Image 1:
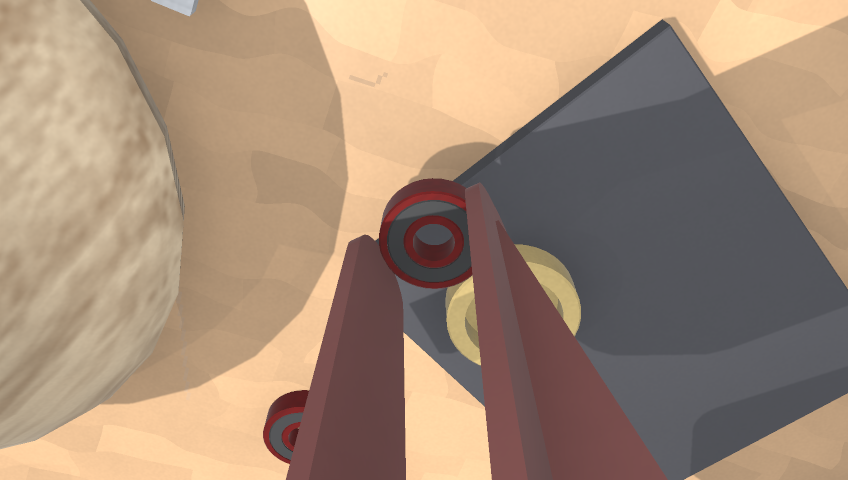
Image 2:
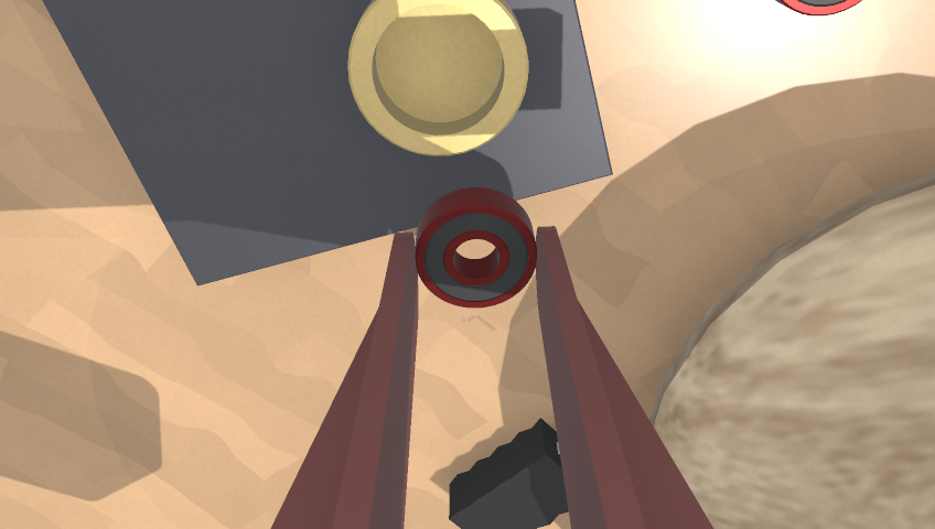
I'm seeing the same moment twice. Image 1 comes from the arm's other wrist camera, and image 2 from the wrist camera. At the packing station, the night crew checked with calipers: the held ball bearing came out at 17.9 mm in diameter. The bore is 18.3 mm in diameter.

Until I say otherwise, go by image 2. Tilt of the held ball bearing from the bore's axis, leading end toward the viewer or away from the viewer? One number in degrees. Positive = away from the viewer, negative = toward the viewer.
-3
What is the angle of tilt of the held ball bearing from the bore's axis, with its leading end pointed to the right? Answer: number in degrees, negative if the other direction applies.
-1
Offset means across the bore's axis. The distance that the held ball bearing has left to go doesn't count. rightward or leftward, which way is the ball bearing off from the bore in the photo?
rightward
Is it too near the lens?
No
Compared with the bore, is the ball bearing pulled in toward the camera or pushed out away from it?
Pushed out
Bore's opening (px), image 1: (514, 320)
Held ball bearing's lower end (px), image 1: (434, 227)
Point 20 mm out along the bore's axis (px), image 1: (529, 394)
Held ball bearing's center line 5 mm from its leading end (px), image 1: (433, 241)
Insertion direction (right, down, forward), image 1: [-0.01, -0.49, 0.87]
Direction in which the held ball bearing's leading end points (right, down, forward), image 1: [0.03, -0.46, 0.89]
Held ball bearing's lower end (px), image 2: (474, 240)
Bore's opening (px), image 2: (438, 72)
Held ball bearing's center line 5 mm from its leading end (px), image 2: (476, 257)
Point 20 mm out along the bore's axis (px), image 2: (434, 120)
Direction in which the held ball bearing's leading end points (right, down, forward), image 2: [-0.03, -0.53, 0.85]
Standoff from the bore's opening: 2 mm
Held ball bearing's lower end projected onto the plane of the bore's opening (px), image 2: (474, 233)
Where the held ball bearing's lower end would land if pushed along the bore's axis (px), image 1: (434, 221)
